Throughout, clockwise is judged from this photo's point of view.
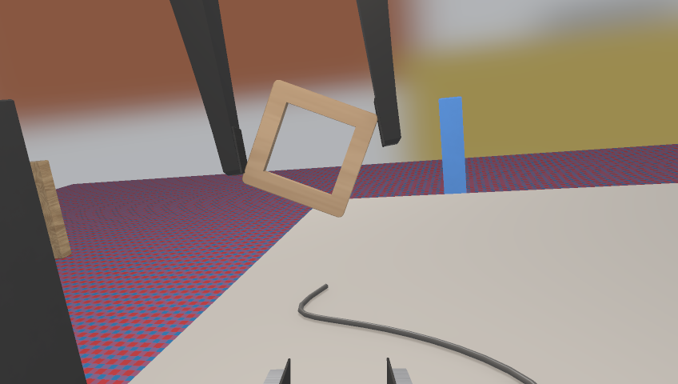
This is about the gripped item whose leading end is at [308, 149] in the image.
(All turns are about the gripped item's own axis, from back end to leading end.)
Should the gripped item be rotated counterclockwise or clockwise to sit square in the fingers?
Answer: Counterclockwise
